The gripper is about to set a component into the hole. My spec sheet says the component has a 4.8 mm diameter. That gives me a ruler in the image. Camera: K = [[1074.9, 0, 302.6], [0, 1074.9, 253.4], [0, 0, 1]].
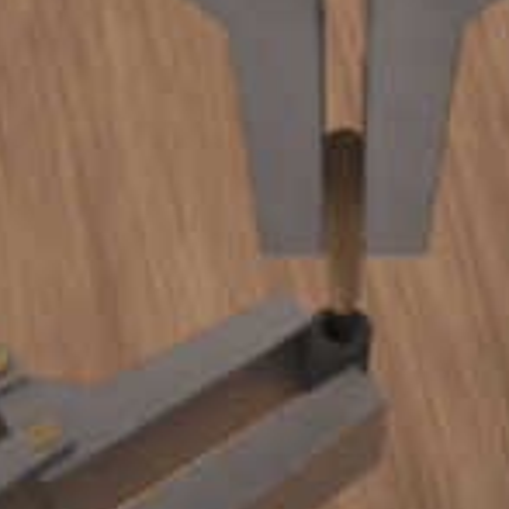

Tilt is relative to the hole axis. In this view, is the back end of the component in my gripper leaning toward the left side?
Yes
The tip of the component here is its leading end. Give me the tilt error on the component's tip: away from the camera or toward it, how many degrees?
Toward the camera, 4°
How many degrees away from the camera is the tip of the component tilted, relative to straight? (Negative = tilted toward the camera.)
-4°
